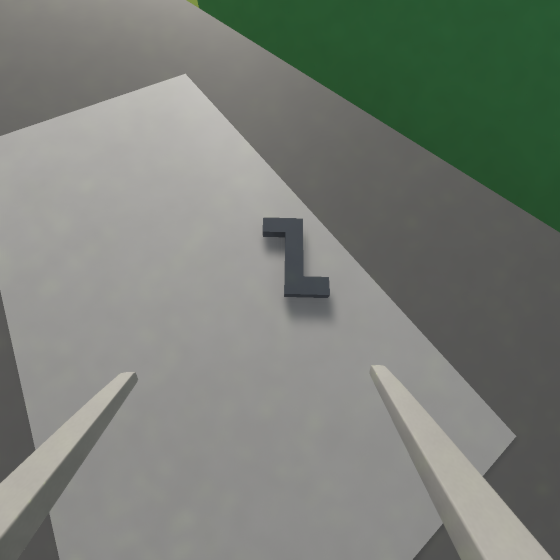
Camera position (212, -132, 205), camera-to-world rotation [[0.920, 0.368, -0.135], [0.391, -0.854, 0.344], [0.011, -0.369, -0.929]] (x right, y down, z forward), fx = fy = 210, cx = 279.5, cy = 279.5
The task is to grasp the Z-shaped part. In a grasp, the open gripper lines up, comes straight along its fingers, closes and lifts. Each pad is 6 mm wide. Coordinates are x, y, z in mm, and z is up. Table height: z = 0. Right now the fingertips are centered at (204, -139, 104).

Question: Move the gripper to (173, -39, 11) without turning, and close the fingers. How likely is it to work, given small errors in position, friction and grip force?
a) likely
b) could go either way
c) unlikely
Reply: b
